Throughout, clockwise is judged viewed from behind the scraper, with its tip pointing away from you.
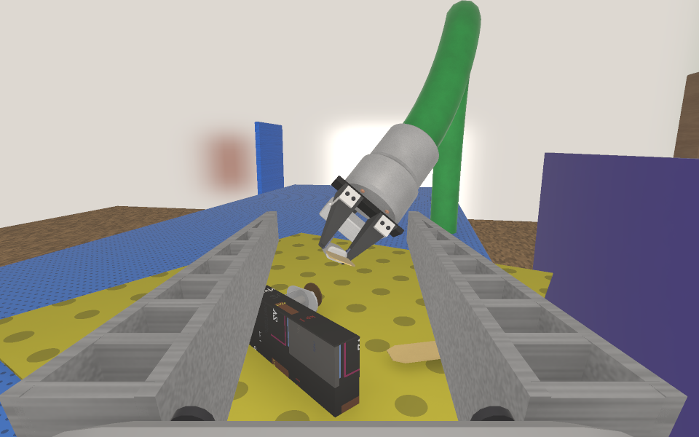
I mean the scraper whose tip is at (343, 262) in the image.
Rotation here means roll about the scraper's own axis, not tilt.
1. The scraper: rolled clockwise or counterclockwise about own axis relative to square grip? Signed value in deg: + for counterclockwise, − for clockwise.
-18
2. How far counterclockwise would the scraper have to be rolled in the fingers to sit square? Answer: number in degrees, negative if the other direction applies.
18
